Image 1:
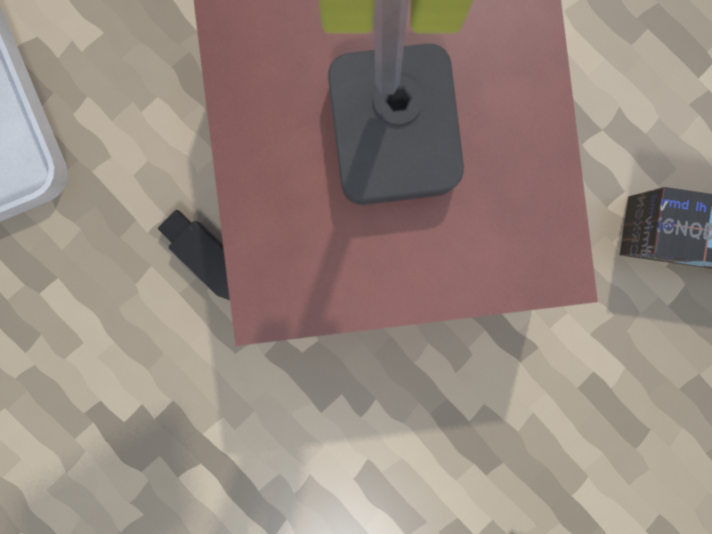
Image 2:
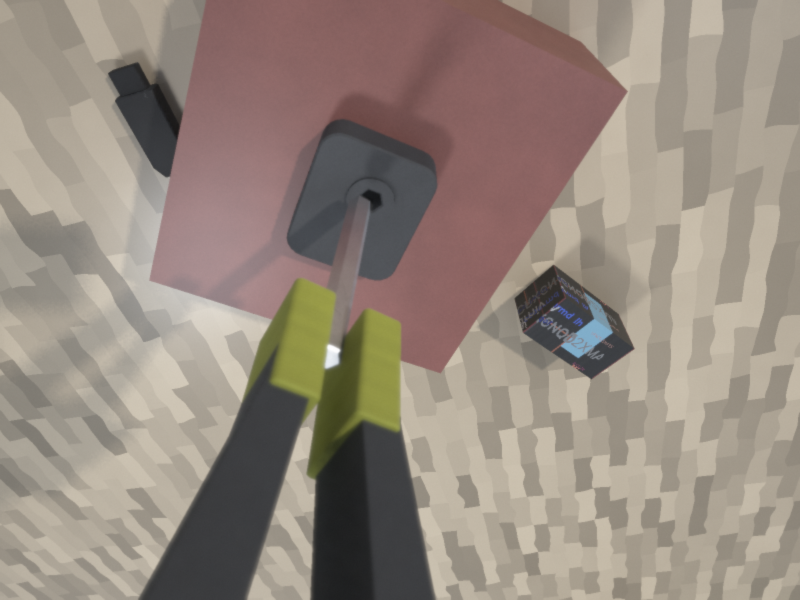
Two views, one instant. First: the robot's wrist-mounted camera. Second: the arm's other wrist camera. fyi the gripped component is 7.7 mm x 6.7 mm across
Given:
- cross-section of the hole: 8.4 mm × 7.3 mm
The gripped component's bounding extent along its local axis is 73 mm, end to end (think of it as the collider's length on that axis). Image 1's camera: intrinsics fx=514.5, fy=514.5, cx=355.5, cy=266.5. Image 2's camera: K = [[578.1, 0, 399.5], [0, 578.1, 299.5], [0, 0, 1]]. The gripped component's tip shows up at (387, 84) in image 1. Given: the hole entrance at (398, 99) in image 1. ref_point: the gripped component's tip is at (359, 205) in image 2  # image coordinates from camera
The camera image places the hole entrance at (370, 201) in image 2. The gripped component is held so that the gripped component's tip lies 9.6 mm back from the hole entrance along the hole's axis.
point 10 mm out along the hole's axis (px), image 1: (400, 89)
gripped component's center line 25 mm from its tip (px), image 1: (388, 52)
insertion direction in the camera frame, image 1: [0.00, 0.00, 1.00]
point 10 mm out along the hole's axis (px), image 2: (369, 215)
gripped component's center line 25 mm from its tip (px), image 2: (350, 245)
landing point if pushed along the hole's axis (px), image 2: (361, 191)
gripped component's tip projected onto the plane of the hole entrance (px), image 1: (385, 94)

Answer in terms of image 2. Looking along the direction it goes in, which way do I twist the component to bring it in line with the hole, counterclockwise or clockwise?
Twist it 7° counterclockwise.

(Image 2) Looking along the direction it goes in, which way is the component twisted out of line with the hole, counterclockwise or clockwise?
It's twisted 7° clockwise out of line.

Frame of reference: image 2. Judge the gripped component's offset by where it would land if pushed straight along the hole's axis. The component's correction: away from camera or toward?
Away from the camera.

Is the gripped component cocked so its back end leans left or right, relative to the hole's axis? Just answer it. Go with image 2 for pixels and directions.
left

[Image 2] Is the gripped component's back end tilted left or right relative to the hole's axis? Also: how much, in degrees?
3 degrees left

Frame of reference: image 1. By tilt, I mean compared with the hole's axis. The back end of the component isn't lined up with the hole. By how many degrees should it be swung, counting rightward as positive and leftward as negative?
+2°

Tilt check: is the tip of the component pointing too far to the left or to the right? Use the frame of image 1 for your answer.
right
